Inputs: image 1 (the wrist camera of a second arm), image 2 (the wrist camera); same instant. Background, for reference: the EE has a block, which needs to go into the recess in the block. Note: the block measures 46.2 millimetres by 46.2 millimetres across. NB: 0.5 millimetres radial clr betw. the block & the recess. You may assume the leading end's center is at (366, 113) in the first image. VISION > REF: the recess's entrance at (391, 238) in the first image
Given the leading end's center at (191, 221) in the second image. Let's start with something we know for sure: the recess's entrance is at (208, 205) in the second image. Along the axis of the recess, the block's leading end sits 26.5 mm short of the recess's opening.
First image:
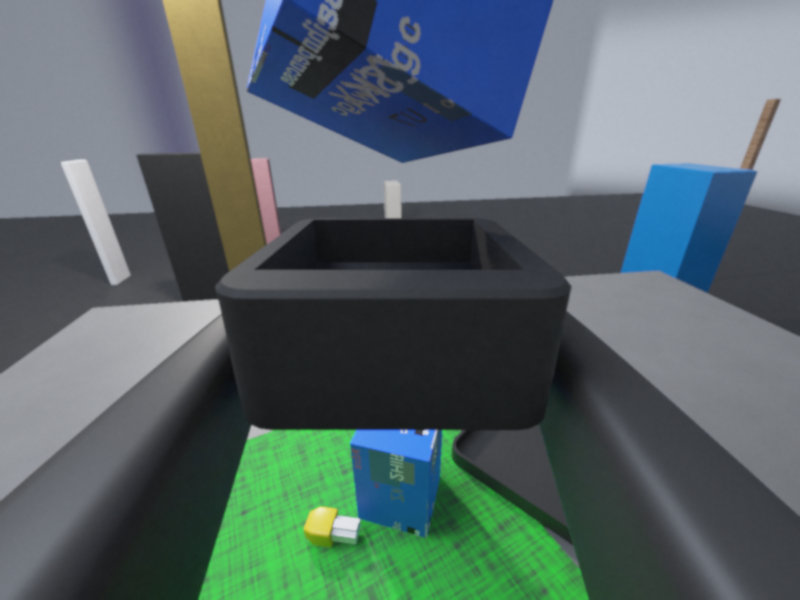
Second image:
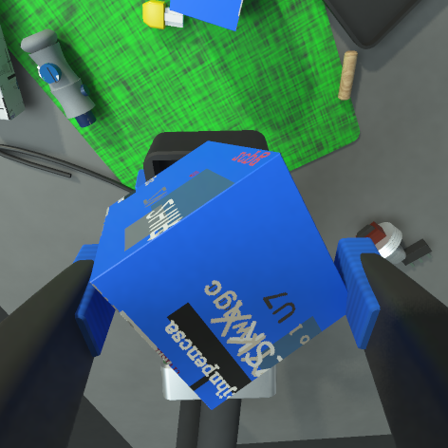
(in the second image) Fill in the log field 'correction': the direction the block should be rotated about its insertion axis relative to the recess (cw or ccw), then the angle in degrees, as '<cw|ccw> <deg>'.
cw 27

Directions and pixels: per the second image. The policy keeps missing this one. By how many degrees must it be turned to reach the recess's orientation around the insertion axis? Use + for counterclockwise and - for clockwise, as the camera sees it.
-27°

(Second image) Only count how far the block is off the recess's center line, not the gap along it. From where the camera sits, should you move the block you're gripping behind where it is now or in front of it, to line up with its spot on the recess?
Behind

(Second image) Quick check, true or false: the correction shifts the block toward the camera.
False

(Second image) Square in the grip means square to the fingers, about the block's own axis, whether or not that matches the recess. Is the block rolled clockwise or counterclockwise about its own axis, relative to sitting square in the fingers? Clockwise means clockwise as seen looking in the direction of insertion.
Counterclockwise

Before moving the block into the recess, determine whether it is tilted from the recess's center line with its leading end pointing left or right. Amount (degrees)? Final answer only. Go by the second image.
Left, 12 degrees

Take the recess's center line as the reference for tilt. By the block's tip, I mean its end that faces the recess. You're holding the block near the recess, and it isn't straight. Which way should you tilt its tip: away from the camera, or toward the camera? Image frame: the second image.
toward

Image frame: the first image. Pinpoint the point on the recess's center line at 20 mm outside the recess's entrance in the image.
(390, 144)

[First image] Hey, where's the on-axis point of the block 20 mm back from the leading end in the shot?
(390, 20)

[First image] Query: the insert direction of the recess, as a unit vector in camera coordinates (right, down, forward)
[0.00, 0.91, 0.40]

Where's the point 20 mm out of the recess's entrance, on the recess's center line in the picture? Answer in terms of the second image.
(206, 228)

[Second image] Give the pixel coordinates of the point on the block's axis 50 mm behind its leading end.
(221, 266)

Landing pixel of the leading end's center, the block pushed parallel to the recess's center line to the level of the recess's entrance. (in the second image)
(195, 191)

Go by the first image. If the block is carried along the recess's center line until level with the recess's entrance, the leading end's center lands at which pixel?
(370, 231)

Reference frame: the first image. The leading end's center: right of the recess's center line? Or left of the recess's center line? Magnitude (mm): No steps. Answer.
Left, 5 mm

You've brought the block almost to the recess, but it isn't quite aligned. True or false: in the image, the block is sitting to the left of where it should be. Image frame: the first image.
True
